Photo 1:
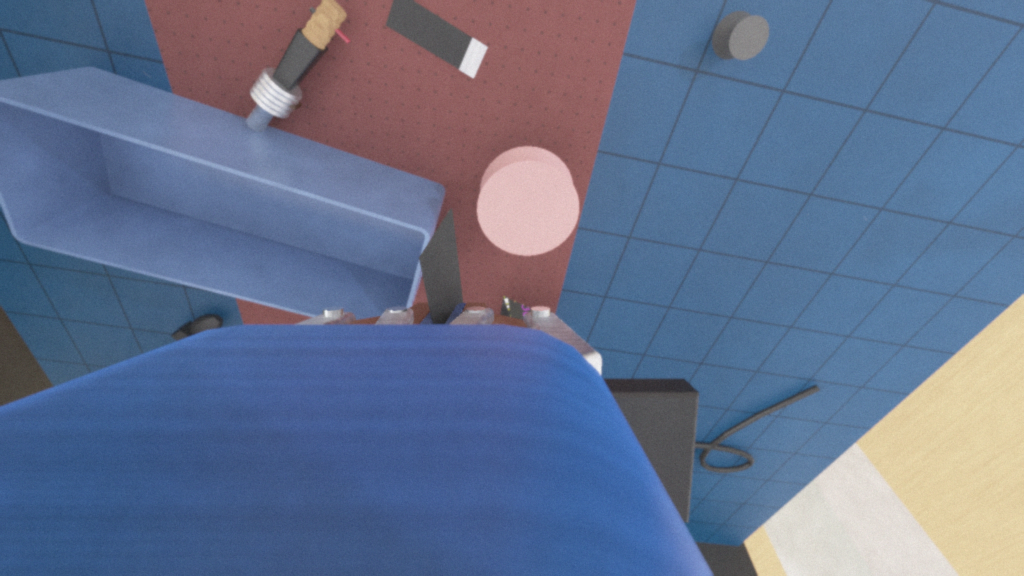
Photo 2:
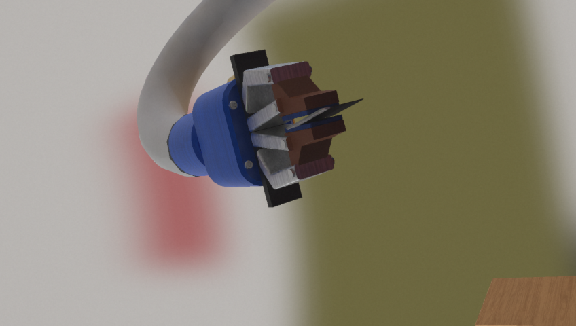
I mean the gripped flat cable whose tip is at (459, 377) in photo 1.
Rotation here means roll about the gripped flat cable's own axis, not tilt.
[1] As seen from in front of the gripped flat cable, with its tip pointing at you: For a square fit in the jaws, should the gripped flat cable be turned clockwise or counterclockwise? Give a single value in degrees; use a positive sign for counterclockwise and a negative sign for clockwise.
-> -14
